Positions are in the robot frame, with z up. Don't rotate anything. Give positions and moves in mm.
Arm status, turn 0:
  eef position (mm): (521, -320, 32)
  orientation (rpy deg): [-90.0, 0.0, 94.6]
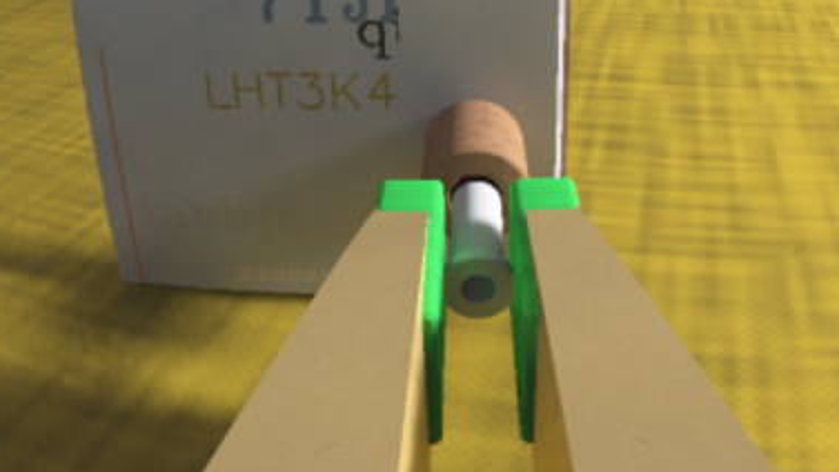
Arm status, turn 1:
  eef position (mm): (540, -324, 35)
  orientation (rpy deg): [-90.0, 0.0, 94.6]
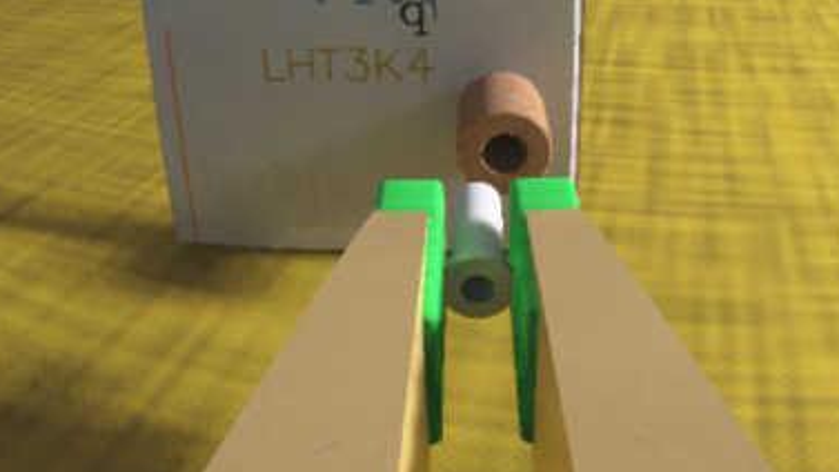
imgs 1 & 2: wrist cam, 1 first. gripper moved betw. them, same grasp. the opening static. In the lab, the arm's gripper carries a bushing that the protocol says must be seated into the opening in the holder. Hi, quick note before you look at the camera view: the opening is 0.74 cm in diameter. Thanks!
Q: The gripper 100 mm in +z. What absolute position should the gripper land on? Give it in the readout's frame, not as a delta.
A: (540, -324, 135)
